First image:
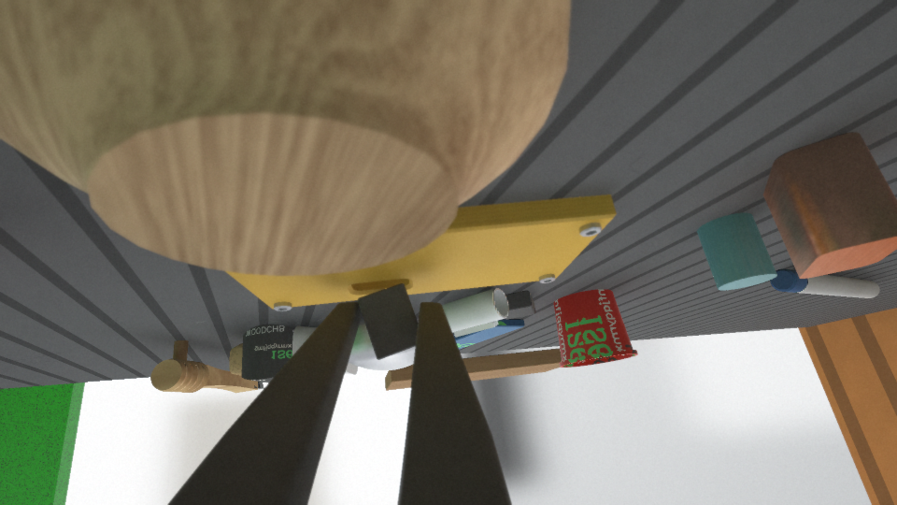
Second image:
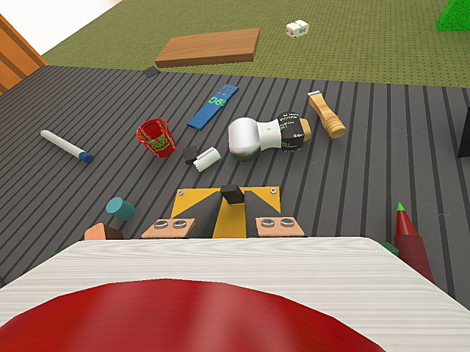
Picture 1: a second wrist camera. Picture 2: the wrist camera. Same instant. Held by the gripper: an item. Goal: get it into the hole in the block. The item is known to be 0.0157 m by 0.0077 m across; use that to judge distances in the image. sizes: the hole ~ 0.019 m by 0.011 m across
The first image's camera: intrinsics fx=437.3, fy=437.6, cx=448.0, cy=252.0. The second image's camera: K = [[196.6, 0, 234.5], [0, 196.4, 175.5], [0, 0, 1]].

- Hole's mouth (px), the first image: (381, 287)
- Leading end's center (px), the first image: (380, 292)
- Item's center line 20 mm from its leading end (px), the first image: (400, 350)
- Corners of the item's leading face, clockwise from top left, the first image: (358, 298), (402, 282), (401, 286), (358, 301)
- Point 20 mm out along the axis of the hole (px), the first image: (385, 347)
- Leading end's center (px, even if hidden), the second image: (237, 200)
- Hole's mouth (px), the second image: (237, 199)
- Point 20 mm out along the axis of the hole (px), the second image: (233, 189)
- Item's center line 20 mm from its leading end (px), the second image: (228, 188)
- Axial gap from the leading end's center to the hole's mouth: 2 mm
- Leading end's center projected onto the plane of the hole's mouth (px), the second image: (237, 201)
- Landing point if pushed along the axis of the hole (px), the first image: (380, 285)
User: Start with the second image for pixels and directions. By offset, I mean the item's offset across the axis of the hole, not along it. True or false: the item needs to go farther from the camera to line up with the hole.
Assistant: True
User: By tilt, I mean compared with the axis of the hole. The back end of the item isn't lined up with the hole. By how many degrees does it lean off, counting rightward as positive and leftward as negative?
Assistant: -9.6°
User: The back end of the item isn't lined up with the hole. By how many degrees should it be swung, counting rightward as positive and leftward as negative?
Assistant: +9.6°
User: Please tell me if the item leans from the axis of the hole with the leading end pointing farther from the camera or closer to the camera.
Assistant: Closer
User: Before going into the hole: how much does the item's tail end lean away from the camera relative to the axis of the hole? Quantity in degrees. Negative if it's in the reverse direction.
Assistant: 13.2
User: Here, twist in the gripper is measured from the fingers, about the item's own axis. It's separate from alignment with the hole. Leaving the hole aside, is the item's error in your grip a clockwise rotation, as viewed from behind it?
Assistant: Yes
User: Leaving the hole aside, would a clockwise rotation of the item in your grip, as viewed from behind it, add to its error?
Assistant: Yes
